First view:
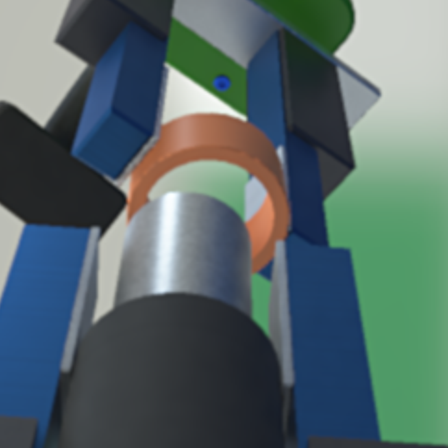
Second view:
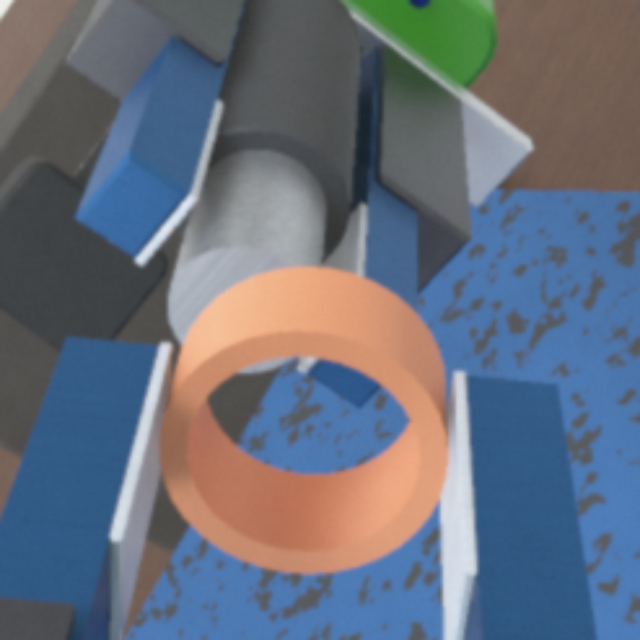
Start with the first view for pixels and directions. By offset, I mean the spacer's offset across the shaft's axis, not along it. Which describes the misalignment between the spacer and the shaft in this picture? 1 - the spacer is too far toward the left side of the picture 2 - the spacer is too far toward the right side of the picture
2
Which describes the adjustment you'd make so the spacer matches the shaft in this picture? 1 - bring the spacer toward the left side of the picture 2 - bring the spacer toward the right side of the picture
1
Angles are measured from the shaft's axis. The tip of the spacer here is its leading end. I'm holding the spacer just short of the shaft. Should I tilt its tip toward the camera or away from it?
Away from the camera.
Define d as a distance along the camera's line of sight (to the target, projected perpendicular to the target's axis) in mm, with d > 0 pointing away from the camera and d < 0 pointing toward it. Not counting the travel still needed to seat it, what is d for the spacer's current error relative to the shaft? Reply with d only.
14.4
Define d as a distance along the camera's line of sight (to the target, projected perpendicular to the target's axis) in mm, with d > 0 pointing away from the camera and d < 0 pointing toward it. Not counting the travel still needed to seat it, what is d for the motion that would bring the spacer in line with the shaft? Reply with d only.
-14.4
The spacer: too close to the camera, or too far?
Too far
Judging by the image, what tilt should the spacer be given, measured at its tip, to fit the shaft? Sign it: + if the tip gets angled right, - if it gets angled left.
-2°
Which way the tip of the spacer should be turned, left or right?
It should be turned to the left.
